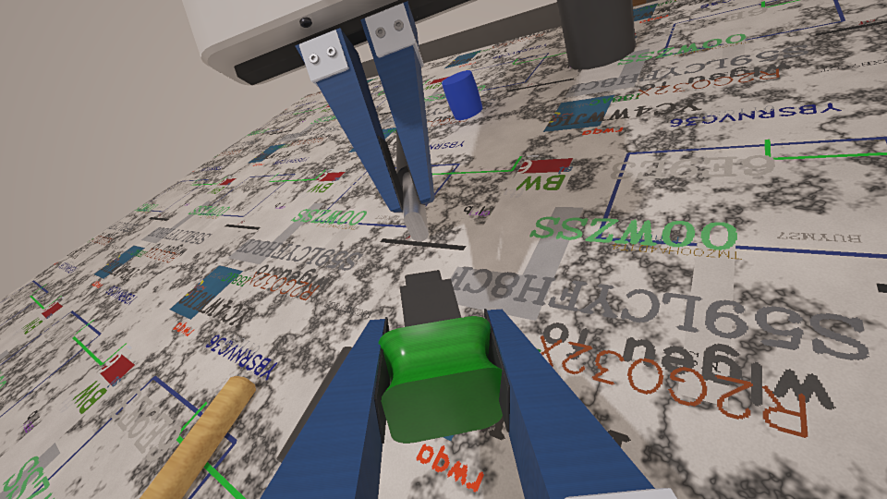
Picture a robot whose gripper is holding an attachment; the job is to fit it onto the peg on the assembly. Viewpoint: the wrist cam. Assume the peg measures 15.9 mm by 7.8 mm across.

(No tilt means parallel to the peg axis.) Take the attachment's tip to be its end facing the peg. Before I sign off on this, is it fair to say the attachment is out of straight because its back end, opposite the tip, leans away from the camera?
Yes
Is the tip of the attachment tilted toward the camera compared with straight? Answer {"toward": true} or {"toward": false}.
{"toward": true}
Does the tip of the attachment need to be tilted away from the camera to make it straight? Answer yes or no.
yes
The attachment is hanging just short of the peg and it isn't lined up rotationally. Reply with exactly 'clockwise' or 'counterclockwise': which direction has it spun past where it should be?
clockwise
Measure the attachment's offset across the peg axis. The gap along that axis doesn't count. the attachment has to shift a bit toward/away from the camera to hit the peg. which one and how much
toward, 3.5 mm
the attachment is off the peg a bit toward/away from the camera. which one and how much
away, 3.5 mm
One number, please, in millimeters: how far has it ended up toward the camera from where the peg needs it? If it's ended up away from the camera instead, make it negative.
-3.5 mm
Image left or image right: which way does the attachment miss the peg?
Image right
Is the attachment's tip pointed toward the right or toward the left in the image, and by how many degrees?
Toward the left, 5°
